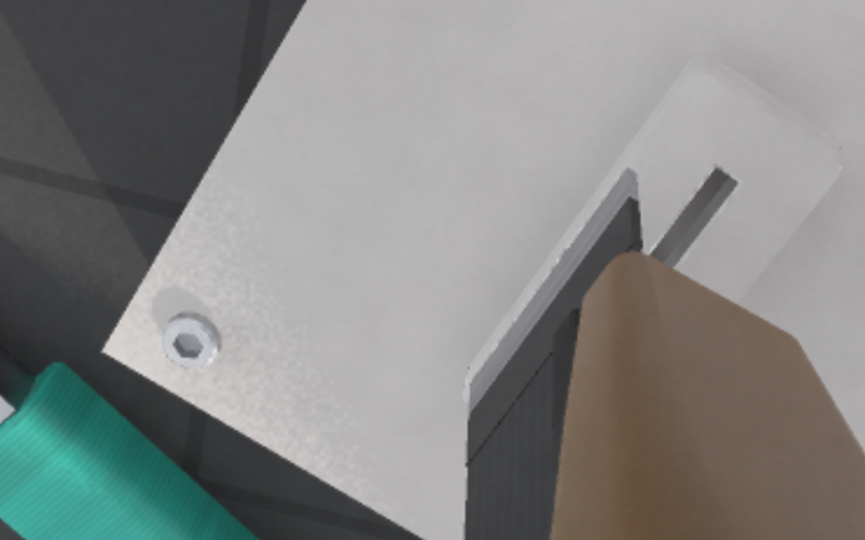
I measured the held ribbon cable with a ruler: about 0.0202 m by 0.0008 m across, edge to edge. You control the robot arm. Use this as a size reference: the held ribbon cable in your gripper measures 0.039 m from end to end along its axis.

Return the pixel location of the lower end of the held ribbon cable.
(550,282)
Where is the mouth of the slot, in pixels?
(642,287)
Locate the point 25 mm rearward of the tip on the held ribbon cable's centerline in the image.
(551,501)
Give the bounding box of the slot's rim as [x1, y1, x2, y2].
[552, 168, 739, 397]
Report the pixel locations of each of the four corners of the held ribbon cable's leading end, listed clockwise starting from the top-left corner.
(626,168), (635,174), (480,387), (470,382)
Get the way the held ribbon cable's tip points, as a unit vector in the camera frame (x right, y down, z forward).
[0.00, -0.59, 0.81]
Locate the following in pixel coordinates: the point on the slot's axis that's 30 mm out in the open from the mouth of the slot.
(606,511)
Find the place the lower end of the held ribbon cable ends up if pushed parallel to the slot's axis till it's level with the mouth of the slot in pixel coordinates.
(563,231)
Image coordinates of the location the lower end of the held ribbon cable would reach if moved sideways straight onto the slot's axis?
(634,340)
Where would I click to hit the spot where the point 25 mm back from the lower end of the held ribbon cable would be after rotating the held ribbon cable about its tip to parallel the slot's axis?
(501,475)
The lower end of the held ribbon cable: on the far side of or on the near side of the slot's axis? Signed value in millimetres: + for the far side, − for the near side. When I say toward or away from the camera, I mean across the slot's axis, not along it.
-3.2
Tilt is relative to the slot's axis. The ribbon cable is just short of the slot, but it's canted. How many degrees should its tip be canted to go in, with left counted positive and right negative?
-7°
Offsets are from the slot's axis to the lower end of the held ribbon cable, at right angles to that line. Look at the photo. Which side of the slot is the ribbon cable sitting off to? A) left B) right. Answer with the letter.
A
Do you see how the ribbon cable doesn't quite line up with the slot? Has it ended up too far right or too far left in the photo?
It's ended up too far left.
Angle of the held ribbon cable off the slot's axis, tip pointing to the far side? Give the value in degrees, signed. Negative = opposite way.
-3
